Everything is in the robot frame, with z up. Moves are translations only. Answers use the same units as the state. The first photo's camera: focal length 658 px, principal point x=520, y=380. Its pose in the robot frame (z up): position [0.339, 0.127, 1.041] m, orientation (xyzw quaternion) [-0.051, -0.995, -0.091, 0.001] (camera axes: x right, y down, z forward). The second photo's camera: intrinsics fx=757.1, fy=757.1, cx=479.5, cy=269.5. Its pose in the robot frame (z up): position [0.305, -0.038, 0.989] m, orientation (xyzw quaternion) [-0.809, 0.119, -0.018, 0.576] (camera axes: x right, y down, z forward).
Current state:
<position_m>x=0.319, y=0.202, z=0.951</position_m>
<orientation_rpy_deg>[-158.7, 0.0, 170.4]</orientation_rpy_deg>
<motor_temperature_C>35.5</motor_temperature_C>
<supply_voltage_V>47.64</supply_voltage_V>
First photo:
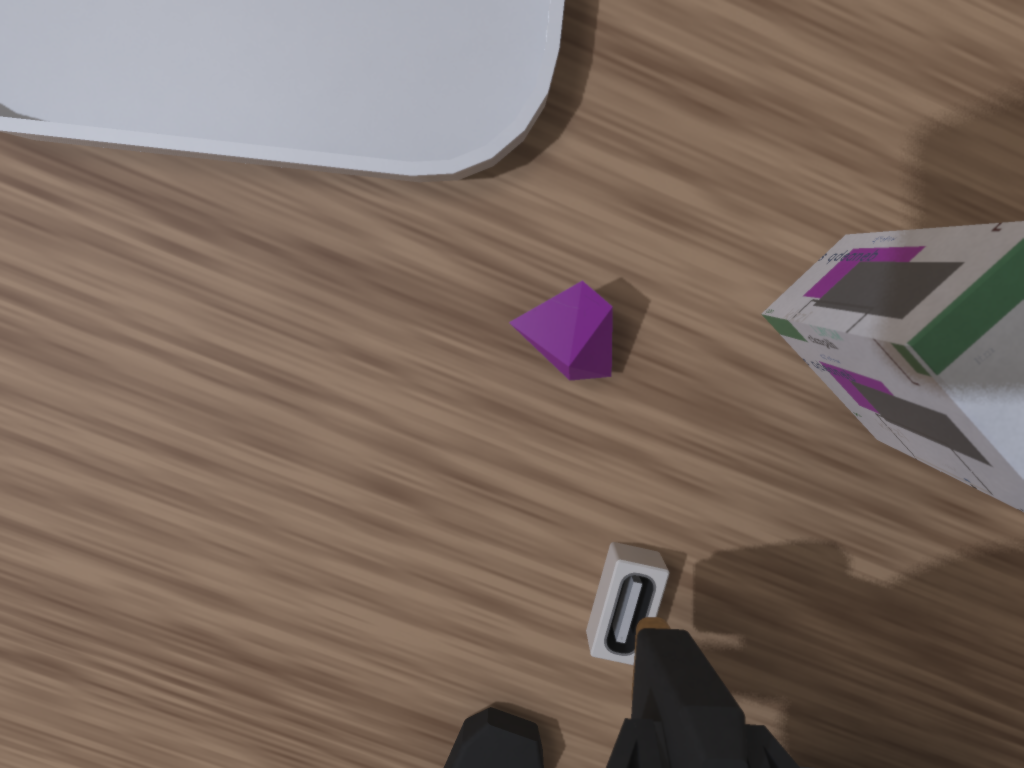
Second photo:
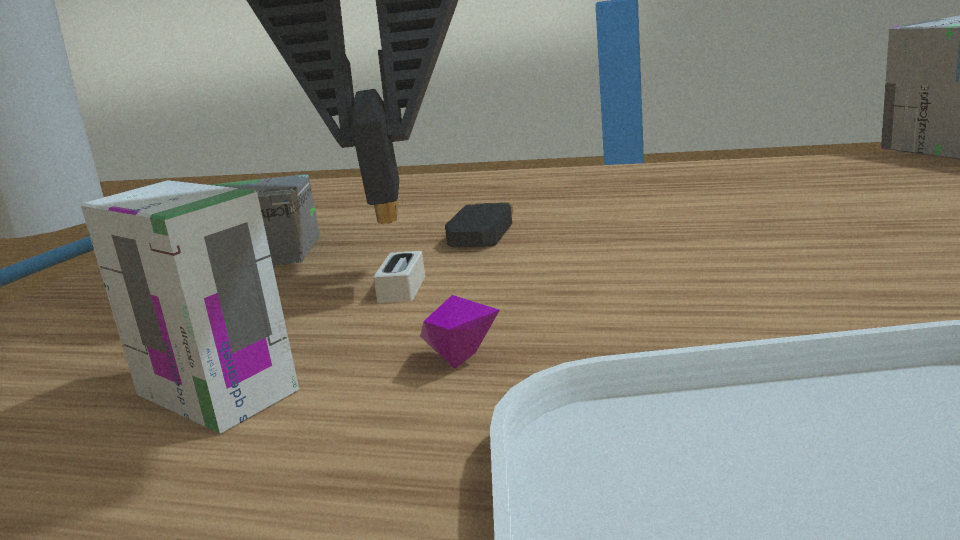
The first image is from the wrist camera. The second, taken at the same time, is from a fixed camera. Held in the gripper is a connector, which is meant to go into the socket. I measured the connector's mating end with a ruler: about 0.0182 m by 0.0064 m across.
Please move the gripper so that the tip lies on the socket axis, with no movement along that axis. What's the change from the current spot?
x=0.001, y=0.000, z=0.000
